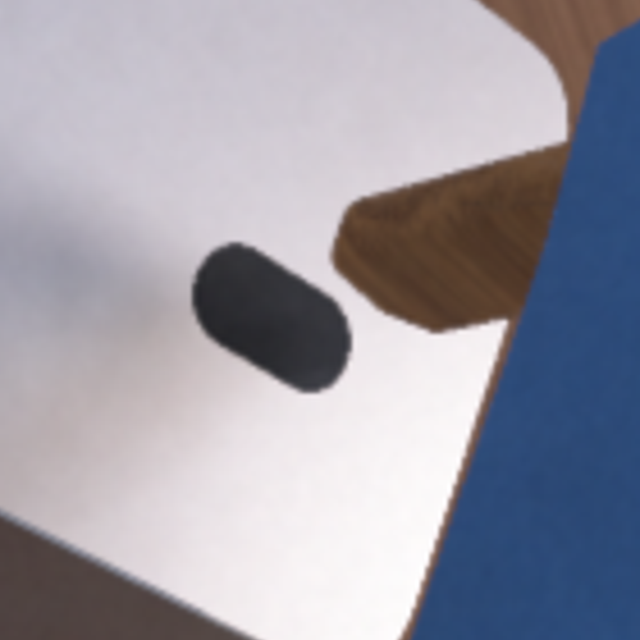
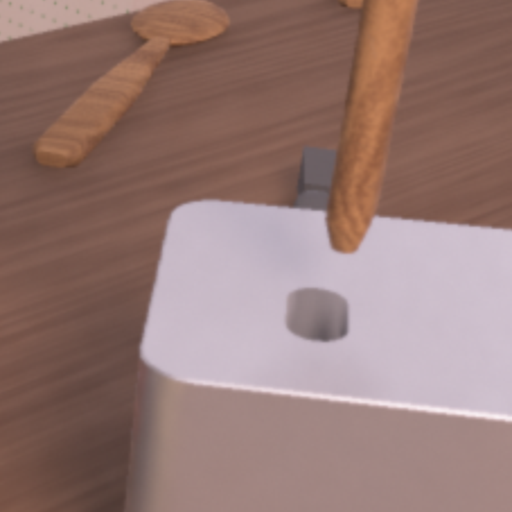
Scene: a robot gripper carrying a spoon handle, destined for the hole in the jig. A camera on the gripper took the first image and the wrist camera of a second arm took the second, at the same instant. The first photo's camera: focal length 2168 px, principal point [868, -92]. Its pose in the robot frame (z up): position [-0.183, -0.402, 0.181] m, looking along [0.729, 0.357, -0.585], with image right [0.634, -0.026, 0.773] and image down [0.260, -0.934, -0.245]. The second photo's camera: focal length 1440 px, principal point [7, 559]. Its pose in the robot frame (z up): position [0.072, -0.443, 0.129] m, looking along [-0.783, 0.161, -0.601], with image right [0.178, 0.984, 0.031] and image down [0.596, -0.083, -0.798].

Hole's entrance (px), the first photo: [274, 318]
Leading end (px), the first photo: [368, 274]
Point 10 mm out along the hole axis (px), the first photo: [359, 300]
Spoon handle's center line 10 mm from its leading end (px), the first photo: [458, 252]
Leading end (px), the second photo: [346, 241]
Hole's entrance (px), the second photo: [317, 313]
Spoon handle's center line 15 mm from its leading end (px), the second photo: [368, 122]
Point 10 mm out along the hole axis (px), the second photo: [330, 241]
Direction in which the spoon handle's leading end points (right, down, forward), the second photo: [-0.03, 0.81, 0.59]
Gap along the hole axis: 10.2 mm
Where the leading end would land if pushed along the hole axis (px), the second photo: [332, 315]
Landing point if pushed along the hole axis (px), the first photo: [282, 294]

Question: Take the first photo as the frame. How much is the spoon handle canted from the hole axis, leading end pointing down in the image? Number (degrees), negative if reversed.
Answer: 0

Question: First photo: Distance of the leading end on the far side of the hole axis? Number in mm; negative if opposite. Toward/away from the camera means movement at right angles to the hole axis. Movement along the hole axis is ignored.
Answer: 1.2

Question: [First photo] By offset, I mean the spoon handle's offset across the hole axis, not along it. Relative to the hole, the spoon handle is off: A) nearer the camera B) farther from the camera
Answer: B

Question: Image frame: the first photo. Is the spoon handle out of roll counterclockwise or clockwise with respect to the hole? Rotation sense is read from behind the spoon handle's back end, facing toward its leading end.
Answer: Clockwise
